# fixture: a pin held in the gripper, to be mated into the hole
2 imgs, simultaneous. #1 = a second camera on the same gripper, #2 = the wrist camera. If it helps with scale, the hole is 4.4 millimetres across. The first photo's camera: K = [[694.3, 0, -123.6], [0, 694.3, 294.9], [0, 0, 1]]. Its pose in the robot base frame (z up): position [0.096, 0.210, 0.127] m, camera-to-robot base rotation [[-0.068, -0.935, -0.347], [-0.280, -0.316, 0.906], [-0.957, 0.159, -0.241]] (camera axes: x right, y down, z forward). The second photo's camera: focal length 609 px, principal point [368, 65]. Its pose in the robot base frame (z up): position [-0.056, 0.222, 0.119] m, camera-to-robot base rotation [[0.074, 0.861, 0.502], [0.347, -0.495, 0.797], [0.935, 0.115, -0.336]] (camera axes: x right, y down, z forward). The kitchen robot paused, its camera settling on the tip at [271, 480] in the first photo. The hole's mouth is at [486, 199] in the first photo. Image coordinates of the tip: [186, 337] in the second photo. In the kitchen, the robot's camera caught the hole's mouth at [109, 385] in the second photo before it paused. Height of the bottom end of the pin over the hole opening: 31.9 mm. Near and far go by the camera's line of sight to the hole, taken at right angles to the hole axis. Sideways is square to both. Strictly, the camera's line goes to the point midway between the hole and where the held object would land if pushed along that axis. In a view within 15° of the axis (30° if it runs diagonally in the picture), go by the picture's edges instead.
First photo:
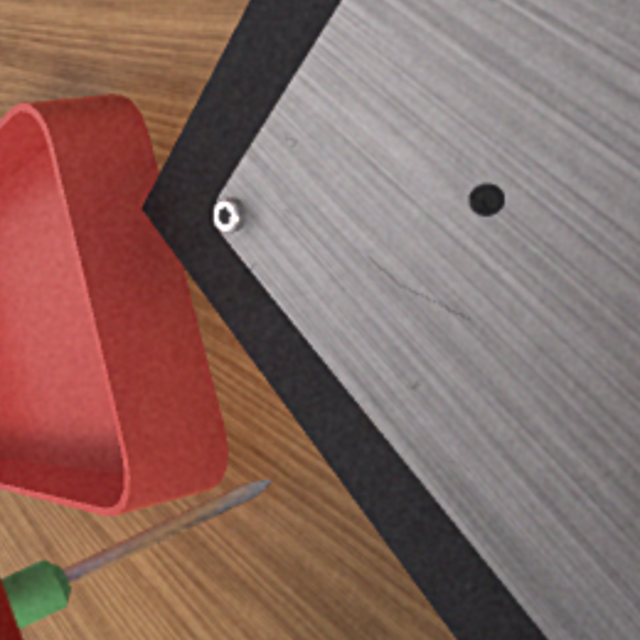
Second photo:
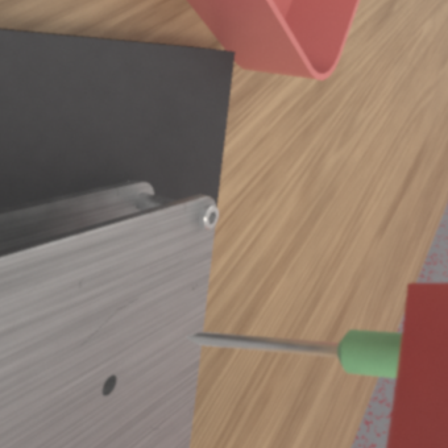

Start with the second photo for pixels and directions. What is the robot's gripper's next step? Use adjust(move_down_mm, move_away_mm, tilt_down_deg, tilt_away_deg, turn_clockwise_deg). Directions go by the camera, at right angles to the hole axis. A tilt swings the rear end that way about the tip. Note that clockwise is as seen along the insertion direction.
adjust(12.2, 31.7, 8, 12, 0)
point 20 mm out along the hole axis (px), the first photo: [367, 220]
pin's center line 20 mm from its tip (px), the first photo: [140, 542]
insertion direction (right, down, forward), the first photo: [0.96, -0.16, 0.24]
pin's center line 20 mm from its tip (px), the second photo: [281, 345]
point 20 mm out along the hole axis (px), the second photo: [183, 412]
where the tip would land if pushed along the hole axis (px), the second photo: [50, 293]
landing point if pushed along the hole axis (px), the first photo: [450, 431]
